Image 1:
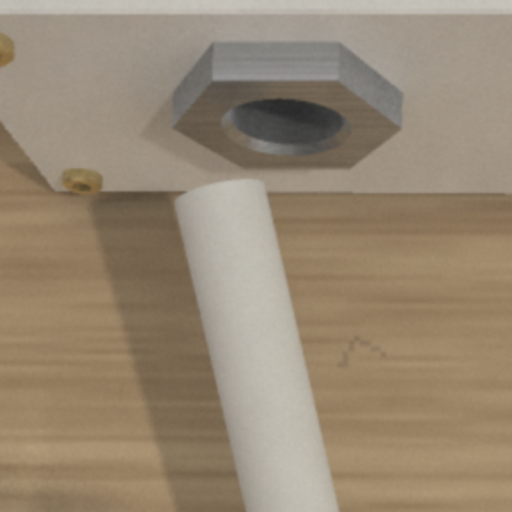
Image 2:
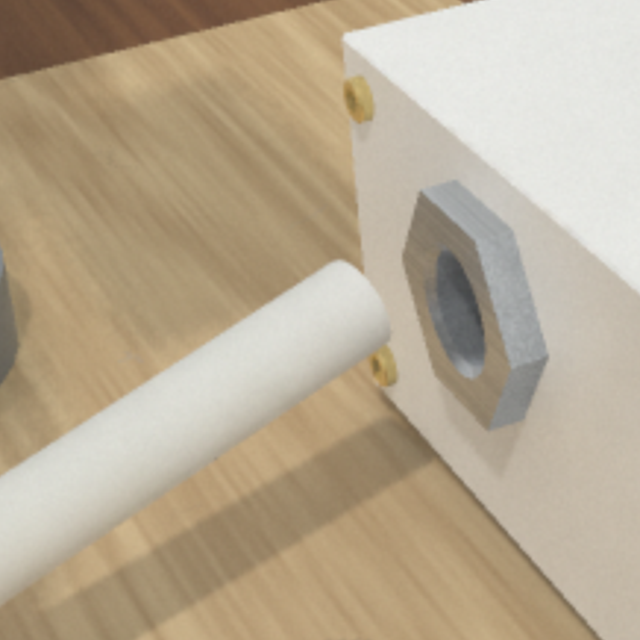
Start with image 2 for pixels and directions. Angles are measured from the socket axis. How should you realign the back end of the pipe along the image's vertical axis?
Tilt it up
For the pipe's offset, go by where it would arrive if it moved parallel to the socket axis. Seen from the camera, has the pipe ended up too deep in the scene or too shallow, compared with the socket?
Too deep
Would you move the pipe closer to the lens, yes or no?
Yes
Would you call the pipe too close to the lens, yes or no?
No
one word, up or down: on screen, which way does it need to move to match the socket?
down
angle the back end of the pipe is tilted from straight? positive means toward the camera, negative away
+6°
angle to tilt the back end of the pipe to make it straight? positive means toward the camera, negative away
-6°
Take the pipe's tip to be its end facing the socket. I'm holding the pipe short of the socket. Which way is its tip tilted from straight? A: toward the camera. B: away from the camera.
B
